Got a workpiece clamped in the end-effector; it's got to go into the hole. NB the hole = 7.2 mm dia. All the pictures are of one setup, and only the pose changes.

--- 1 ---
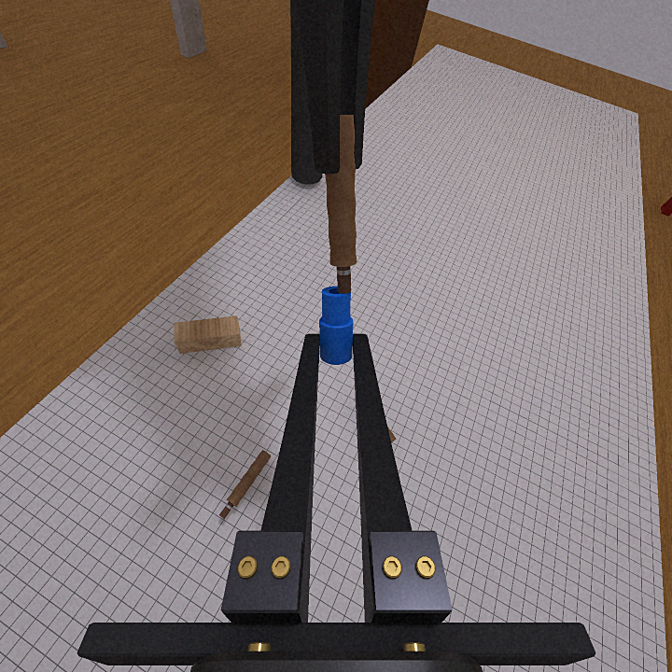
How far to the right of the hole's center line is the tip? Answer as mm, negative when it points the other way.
+4
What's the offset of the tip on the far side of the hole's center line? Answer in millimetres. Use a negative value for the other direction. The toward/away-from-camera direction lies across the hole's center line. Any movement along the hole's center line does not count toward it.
-1
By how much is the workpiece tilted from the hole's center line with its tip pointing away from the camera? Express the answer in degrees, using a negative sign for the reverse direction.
+1
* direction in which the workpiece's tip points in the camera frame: [0.05, 0.87, 0.50]

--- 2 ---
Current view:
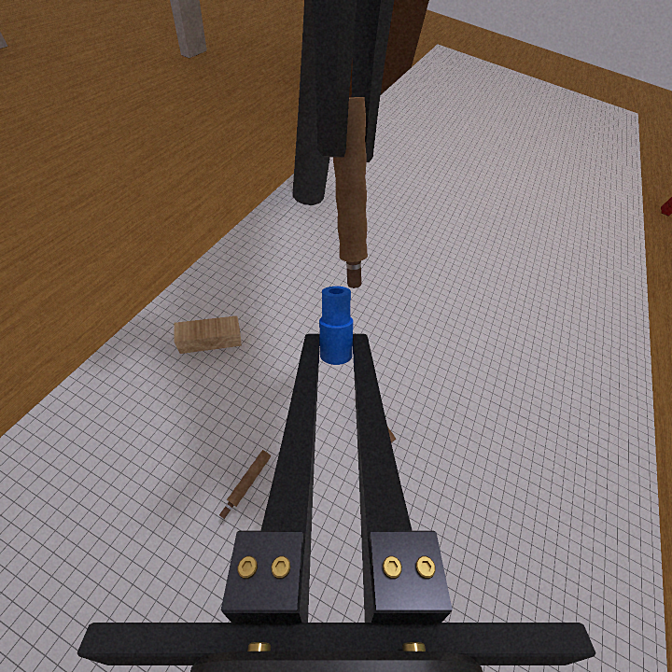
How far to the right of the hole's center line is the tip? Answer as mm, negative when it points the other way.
+8
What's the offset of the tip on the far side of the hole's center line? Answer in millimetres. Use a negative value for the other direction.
-5
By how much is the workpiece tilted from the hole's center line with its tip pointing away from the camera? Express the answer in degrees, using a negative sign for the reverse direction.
+8
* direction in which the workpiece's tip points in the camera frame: [0.07, 0.80, 0.59]

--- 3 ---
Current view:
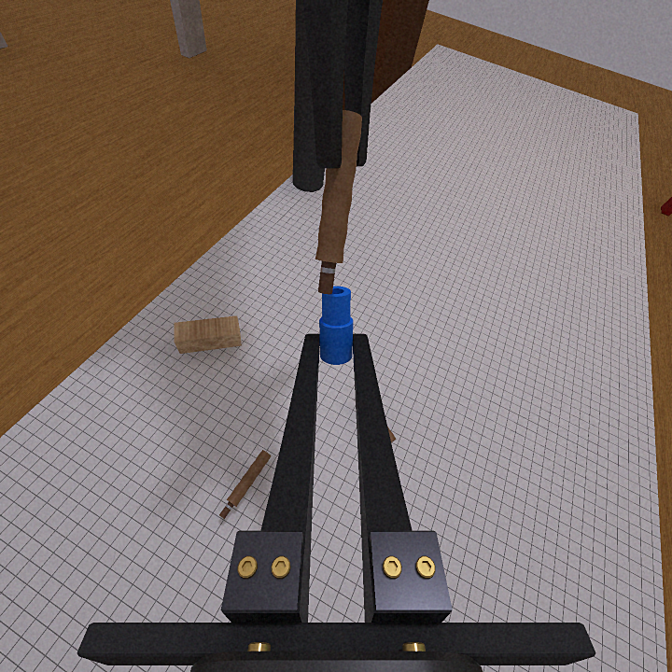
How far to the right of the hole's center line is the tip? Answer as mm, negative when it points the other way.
-5
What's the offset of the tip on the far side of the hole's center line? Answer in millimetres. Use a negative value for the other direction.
-10
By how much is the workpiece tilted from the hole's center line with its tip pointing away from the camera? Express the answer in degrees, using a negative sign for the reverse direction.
-13
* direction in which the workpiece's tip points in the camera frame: [-0.14, 0.95, 0.27]

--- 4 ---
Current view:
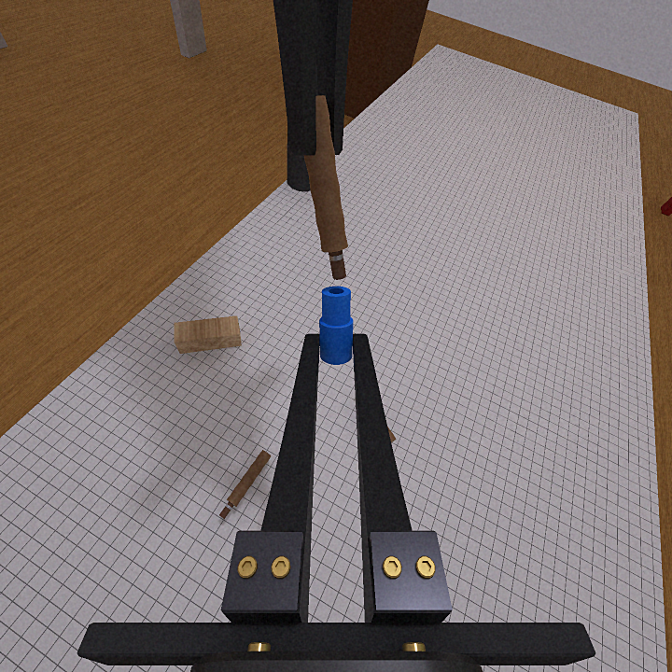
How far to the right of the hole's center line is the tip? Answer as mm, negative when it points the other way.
+2
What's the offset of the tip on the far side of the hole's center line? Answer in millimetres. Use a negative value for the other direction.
+1
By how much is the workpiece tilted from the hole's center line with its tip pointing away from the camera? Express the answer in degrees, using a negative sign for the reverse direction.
+1
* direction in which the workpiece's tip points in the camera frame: [0.16, 0.86, 0.49]

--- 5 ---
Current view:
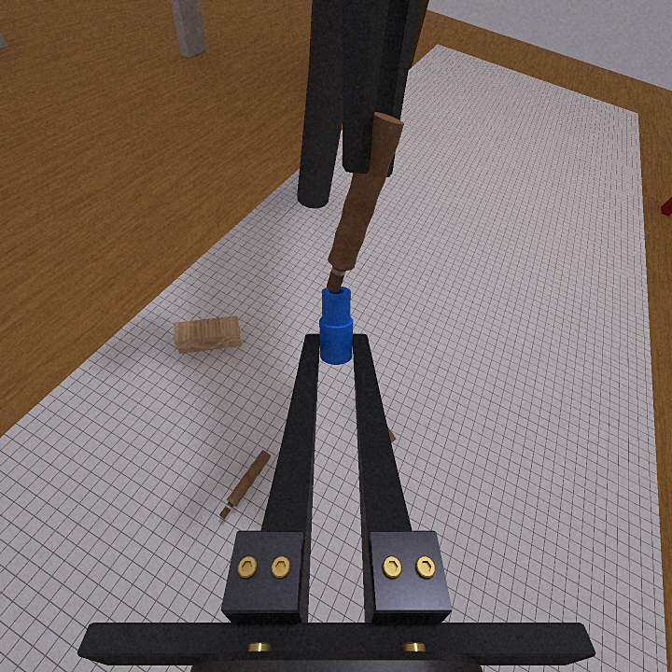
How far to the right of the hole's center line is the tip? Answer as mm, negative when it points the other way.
-2
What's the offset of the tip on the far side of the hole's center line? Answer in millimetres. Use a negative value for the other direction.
-3
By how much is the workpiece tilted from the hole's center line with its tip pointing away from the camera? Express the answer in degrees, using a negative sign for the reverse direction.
+14
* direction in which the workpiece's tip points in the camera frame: [-0.27, 0.71, 0.65]

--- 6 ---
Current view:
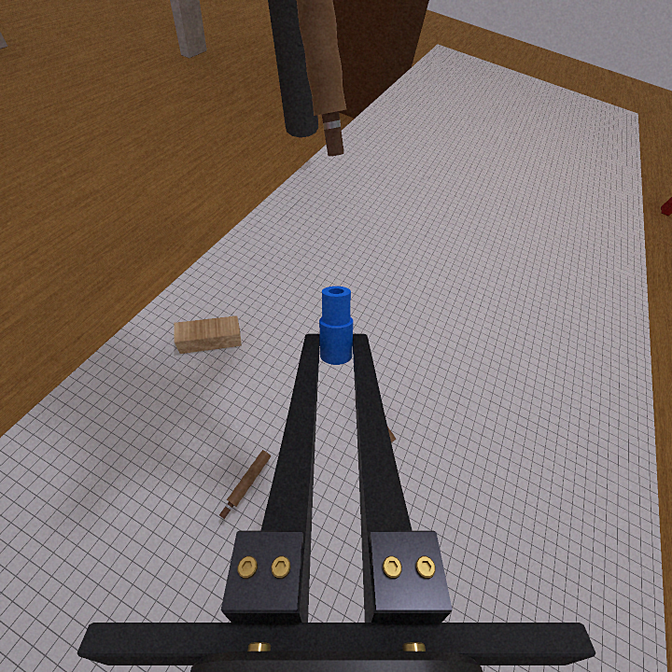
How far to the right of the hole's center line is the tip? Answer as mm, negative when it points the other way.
0
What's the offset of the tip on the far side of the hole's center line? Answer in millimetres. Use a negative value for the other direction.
-2
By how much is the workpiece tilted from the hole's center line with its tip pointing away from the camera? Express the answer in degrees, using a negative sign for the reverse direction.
+5
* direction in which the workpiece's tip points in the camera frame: [0.16, 0.82, 0.54]

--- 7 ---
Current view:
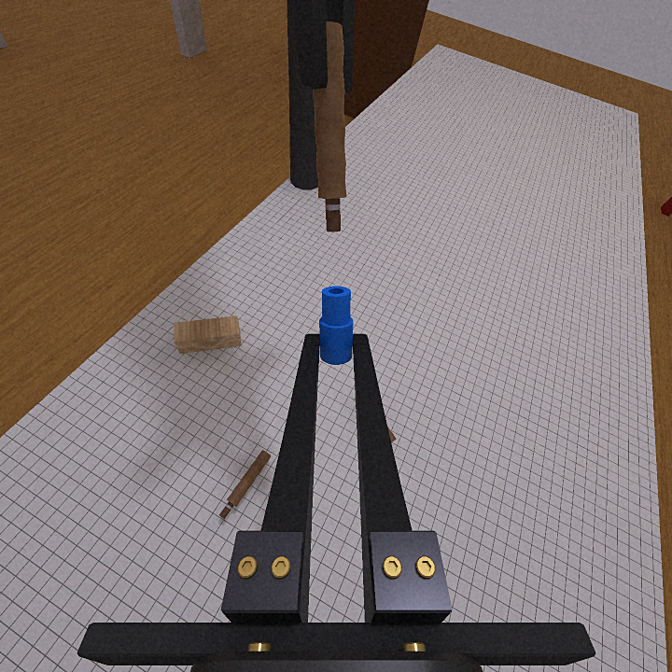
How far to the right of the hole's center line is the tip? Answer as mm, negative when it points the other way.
-1
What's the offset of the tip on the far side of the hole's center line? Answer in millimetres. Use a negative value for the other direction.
+3
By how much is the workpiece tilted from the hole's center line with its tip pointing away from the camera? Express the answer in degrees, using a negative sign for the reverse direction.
-2
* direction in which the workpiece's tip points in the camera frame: [0.03, 0.89, 0.45]

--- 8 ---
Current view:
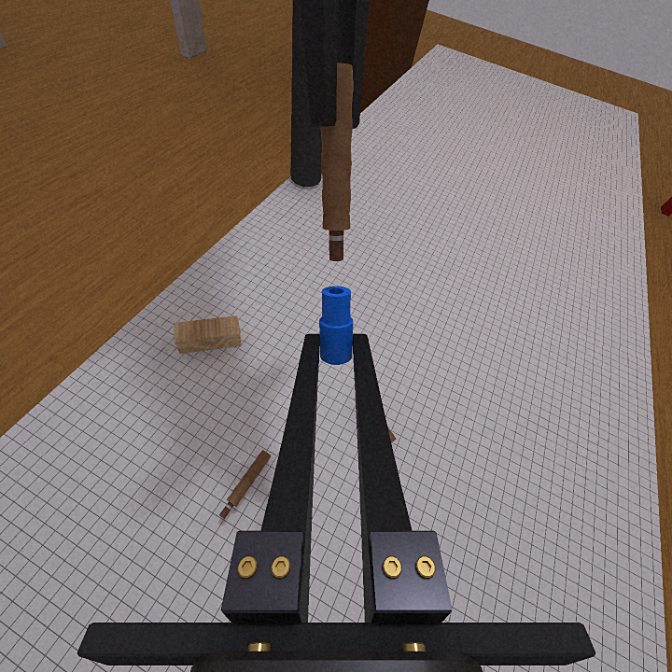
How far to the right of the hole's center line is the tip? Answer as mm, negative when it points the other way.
0
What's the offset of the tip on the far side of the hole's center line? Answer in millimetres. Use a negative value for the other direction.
0
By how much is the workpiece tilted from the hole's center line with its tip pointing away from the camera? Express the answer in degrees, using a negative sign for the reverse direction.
0
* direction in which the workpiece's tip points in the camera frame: [0.00, 0.88, 0.48]
